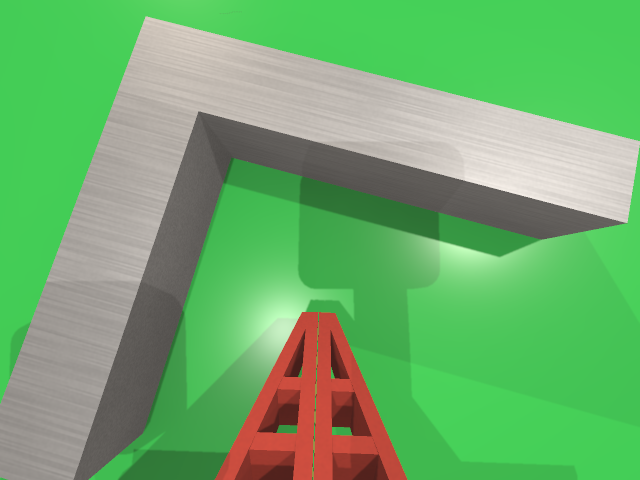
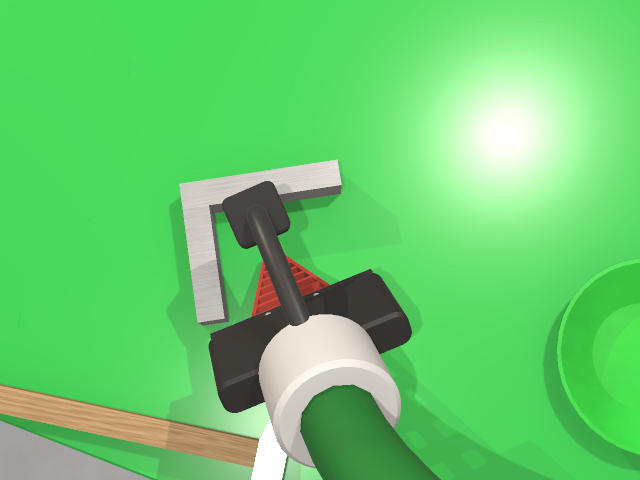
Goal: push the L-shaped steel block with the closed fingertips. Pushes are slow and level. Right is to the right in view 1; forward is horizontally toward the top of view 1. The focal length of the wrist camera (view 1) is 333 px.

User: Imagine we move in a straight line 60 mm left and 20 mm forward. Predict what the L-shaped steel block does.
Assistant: It slides, and turns clockwise by about 15° (seen from above).

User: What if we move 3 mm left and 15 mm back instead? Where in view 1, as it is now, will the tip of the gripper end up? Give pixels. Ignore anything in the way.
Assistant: [307, 386]

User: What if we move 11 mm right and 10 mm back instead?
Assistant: [360, 366]
